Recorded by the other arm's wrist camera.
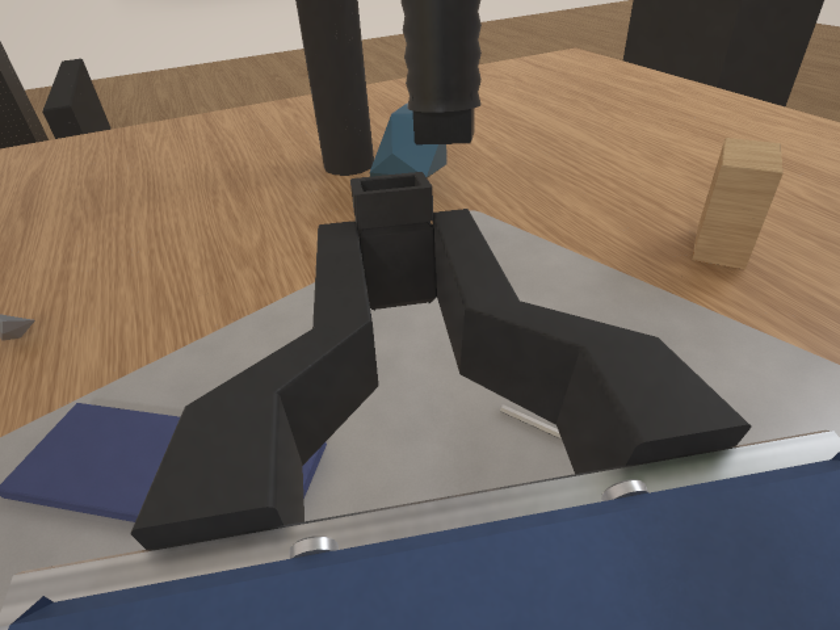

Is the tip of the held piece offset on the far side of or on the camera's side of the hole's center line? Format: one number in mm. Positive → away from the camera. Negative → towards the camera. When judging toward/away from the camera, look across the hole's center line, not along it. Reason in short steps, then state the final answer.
Leading end at (445, 140), hole at (389, 182)
Gap along the axis ≈ 8.6 mm
Pushed straight in, it lands at (446, 190)
Its miss has a component of 11.3 px towards the camera
Scale that way ≈ 1.55 px/mm
Offset = 11.3 / 1.55 = 7.3 mm
So: -7.3
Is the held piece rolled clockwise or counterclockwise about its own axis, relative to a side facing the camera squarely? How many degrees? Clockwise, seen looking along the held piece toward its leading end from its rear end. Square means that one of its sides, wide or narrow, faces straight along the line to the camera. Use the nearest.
Clockwise, 7 degrees
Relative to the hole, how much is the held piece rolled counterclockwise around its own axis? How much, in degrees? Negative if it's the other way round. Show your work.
Across its leading end, its midline runs from (418, 140) to (471, 139)
Matched to the hole, that would run from (419, 142) to (470, 137)
So it's rolled about 19° clockwise
So: -19
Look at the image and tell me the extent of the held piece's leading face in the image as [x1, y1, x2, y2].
[416, 135, 472, 144]
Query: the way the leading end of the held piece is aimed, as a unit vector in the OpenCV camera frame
[0.05, 0.87, 0.49]
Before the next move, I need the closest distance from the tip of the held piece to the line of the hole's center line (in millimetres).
12.6 mm
